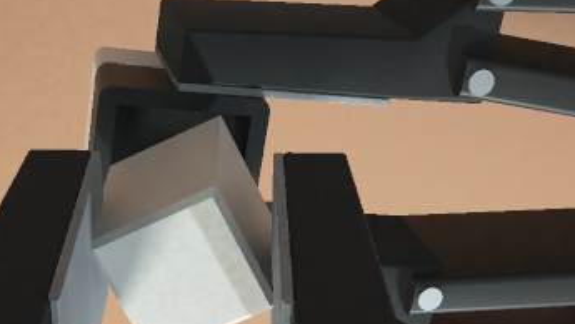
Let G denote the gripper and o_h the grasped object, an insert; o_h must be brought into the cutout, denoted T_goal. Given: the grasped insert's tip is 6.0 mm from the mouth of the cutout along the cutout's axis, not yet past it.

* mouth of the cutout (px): (176, 173)
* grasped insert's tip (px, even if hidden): (193, 190)
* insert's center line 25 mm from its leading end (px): (184, 261)
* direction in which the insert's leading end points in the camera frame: [0.01, -0.36, 0.93]
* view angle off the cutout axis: 23°
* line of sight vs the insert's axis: 22°
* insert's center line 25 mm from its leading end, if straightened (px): (215, 262)
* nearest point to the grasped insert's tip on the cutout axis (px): (180, 188)

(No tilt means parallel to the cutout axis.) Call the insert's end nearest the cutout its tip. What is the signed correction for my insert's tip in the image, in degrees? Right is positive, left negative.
-9°

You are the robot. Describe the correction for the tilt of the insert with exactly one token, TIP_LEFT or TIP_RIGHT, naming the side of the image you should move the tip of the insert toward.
TIP_LEFT

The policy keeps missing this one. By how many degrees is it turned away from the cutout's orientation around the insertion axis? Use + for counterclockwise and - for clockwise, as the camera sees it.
34°

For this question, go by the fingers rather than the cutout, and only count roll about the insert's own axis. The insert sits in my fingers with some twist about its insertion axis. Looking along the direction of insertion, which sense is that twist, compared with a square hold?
Counterclockwise

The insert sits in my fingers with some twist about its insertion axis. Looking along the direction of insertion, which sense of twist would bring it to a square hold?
Clockwise

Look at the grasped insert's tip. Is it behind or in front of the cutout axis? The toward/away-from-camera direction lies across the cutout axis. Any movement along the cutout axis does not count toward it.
behind

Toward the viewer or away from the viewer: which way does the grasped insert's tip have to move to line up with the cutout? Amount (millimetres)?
toward, 0.9 mm

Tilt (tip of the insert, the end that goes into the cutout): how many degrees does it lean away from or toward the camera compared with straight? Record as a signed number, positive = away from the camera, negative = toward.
3°

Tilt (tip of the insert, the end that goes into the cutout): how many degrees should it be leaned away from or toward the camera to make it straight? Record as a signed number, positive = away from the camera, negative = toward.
-3°
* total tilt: 10°
